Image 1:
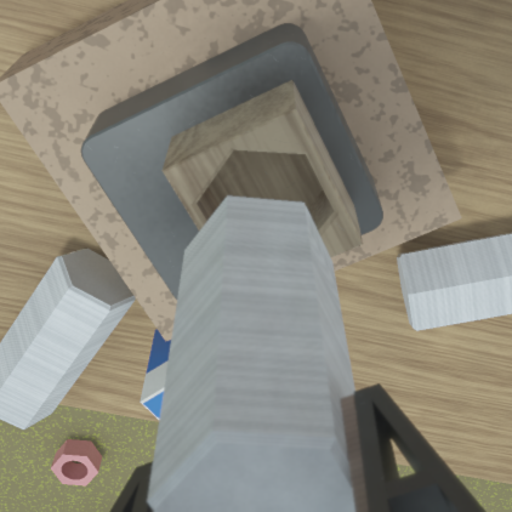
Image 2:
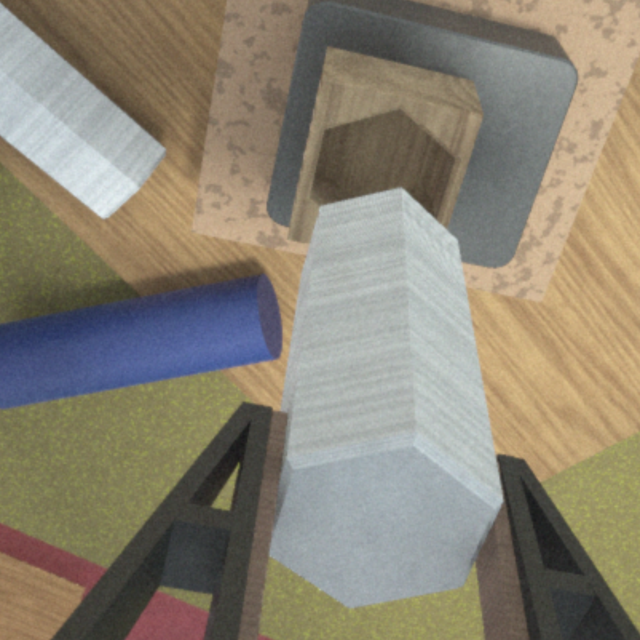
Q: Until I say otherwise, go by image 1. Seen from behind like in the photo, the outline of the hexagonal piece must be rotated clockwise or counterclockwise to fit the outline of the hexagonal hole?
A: counterclockwise
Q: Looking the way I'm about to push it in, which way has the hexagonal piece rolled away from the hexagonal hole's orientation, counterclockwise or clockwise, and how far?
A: Clockwise, 2°.
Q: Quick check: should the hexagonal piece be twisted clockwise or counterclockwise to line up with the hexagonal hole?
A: counterclockwise
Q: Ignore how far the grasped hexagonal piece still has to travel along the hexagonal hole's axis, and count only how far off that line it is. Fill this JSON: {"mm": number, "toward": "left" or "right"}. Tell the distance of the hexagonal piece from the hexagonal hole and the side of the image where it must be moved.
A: {"mm": 1.4, "toward": "right"}
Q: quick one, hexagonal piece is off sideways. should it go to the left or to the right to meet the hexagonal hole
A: to the right
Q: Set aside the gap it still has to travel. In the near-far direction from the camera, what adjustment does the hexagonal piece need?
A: Move it farther from the camera.
